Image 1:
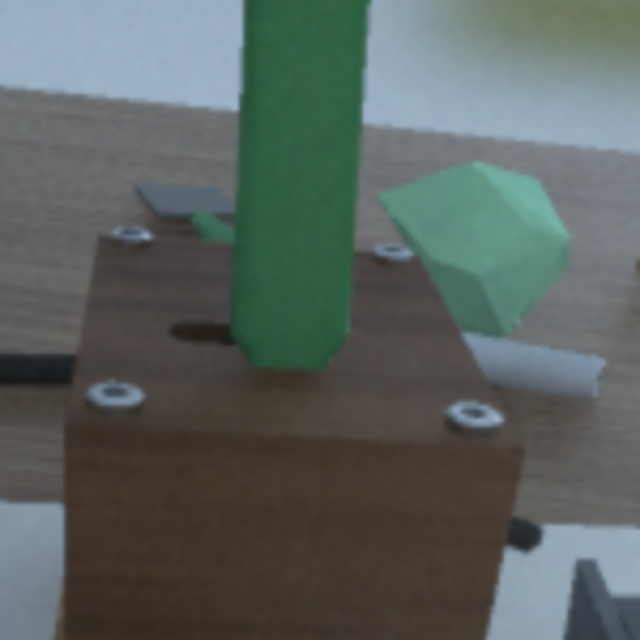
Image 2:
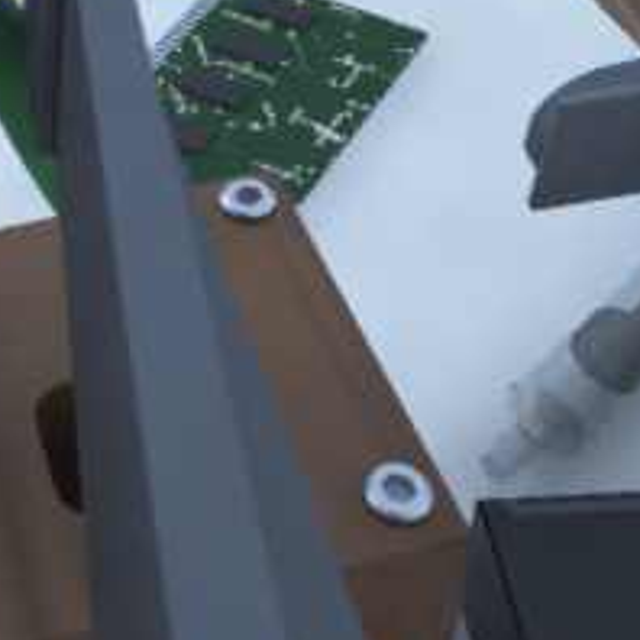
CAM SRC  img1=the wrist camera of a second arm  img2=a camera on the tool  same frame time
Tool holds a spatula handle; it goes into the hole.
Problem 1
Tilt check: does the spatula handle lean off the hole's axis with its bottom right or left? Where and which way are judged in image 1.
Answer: Right
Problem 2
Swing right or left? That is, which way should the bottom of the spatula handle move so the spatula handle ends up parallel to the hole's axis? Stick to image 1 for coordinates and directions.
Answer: Left
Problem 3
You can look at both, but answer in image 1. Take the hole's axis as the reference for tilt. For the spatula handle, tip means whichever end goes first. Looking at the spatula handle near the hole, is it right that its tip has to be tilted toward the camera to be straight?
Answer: No
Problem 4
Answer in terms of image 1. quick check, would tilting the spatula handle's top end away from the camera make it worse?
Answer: yes
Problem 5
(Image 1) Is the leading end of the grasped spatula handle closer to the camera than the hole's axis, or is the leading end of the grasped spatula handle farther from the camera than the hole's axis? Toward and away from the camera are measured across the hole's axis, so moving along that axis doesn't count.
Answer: Closer
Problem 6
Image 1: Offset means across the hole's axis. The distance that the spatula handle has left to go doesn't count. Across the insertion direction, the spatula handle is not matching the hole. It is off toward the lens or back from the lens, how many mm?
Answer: Toward the lens, 14.0 mm.
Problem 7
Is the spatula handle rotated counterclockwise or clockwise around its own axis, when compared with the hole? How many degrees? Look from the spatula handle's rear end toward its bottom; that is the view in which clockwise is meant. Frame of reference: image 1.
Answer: Counterclockwise, 1°
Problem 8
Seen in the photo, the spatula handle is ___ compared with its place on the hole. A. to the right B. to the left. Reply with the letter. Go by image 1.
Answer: A
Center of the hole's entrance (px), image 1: x=229, y=334
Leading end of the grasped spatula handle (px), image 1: x=287, y=368
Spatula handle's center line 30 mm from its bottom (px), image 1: x=300, y=119
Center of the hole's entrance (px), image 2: x=83, y=446
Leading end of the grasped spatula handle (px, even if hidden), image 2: x=191, y=361
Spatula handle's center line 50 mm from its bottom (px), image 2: x=20, y=78
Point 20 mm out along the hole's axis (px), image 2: x=74, y=325
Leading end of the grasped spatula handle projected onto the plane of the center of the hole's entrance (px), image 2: x=191, y=366
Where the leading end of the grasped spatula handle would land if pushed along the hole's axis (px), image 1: x=286, y=374
